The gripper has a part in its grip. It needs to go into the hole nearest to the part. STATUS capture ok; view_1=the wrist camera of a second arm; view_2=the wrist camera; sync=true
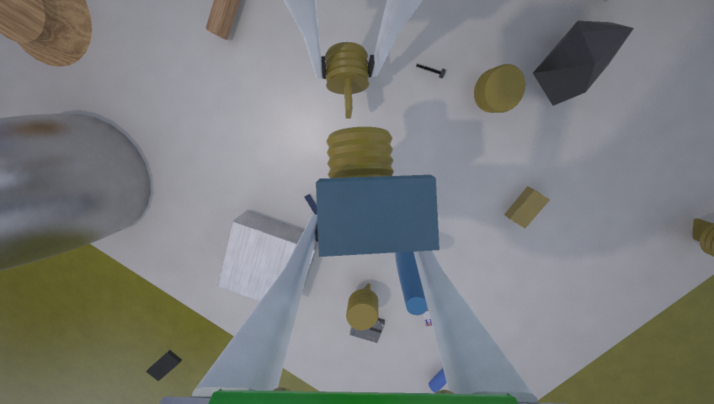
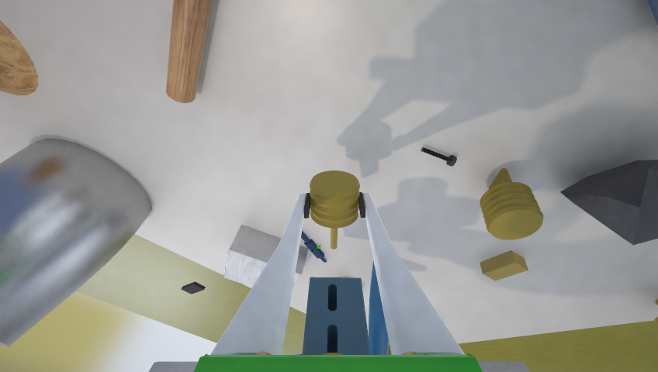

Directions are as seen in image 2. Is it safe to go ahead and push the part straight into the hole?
Yes. It's lined up and straight, so guide it straight in.
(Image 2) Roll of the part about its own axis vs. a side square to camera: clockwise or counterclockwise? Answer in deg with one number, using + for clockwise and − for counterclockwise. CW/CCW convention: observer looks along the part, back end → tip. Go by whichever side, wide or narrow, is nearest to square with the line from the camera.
-1
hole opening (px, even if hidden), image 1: [352, 192]
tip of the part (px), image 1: [348, 114]
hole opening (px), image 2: [332, 296]
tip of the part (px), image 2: [333, 238]
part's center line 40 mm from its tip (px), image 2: [334, 181]
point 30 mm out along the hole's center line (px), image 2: [333, 265]
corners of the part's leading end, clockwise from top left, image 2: [330, 229], [336, 229], [336, 249], [330, 249]
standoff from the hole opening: 52.6 mm
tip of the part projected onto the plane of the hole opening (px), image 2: [332, 297]
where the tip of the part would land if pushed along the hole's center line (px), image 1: [352, 192]
